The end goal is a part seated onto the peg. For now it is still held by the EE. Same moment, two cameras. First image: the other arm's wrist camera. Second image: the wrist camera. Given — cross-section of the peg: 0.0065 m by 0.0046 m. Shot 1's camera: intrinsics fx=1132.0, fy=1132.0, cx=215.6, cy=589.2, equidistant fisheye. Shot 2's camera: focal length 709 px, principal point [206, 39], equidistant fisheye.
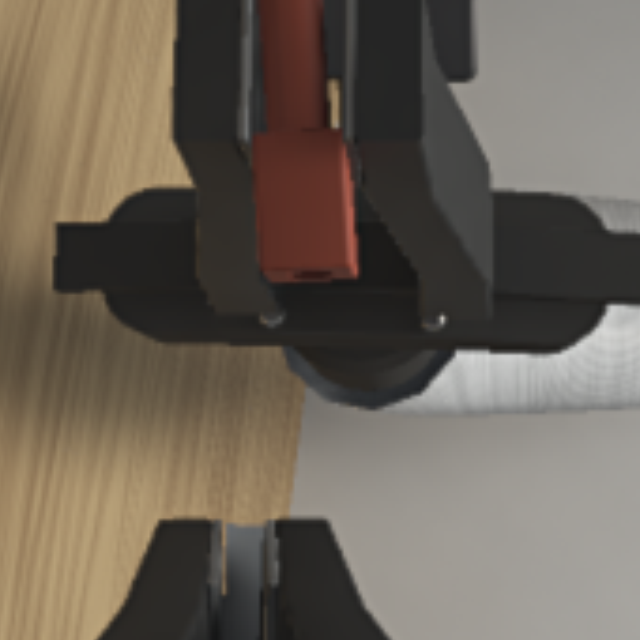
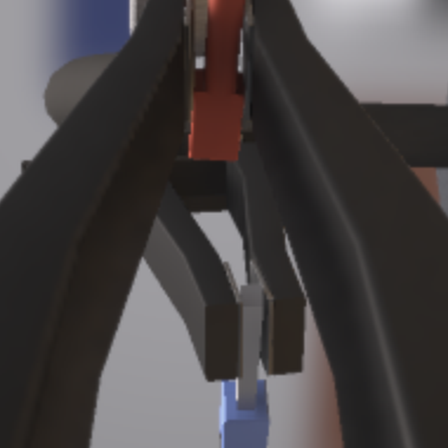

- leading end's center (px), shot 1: [310, 275]
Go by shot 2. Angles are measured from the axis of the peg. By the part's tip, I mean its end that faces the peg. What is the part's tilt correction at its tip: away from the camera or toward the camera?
The tip needs 7° away from the camera.
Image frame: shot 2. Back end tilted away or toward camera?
away
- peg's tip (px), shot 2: [251, 295]
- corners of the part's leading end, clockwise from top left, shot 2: [190, 131], [236, 135], [237, 162], [188, 159]
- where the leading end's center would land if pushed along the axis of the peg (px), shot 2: [213, 241]
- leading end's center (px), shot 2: [213, 146]
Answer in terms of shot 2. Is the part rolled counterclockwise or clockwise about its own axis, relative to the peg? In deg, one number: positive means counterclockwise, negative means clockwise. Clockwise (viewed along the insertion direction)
-2
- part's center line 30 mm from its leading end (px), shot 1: [292, 22]
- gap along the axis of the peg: 28.0 mm
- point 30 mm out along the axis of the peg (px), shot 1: [255, 290]
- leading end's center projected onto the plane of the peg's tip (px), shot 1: [302, 525]
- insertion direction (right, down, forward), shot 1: [-0.04, 1.00, 0.05]
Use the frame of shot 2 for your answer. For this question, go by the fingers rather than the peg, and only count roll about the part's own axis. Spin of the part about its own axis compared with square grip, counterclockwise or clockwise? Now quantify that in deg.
0°
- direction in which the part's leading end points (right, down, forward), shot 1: [0.06, 0.99, 0.16]
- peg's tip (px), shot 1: [247, 525]
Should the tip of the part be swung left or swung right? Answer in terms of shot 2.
It should be swung right.
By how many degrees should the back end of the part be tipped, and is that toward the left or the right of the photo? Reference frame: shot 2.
4°, toward the left.
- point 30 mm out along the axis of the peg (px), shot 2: [257, 191]
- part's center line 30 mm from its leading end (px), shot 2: [225, 12]
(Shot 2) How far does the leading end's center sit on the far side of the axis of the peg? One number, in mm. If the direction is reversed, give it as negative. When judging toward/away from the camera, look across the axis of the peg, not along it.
17.0
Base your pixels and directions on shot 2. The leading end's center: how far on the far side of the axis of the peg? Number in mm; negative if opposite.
17.0
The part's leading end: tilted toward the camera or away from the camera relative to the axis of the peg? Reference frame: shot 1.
away
